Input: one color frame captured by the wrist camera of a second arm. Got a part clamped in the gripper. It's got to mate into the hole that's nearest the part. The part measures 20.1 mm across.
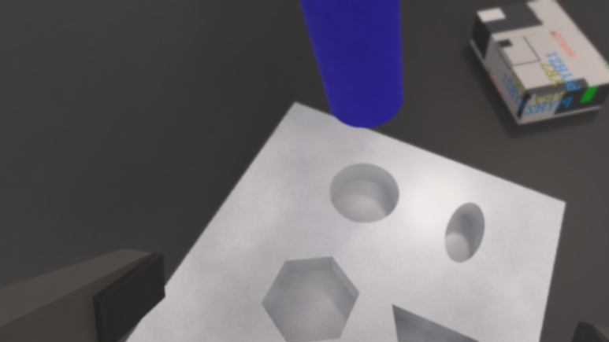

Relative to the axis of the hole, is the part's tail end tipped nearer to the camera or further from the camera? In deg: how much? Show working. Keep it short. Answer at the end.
Tip at (366, 103)
20 mm back along its center line: (357, 43)
If it were straight, that would be at (371, 41)
The difference has a component of 3.2 px nearer to the camera
At about 2.91 px/mm, that's 3.2 / 2.91 = 1.1 mm
Its tail end leans asin(1.1 / 20) = 3° that way, so its tip points further from the camera
Final answer: nearer, 3°

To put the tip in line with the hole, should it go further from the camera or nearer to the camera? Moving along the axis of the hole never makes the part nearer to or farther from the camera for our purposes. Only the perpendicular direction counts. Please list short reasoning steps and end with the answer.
Tip at (366, 103), hole at (364, 191)
Gap along the axis ≈ 29.2 mm
Pushed straight in, it lands at (361, 164)
Its miss has a component of 26.8 px further from the camera
Scale that way ≈ 2.49 px/mm
Offset = 26.8 / 2.49 = 10.8 mm
Final answer: nearer

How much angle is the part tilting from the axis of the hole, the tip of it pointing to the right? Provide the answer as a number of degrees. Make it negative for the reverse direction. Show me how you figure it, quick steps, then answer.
Tip at (366, 103)
20 mm back along its center line: (357, 43)
If it were straight, that would be at (371, 41)
The difference has a component of 14.3 px to the left
At about 4.34 px/mm, that's 14.3 / 4.34 = 3.3 mm
Its tail end leans asin(3.3 / 20) = 9° that way, so its tip points to the right
Final answer: +9
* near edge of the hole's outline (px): (361, 222)
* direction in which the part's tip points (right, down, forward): [0.10, 0.43, 0.90]
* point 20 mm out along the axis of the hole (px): (368, 155)
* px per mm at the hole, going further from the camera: 2.6
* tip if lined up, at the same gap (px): (371, 134)
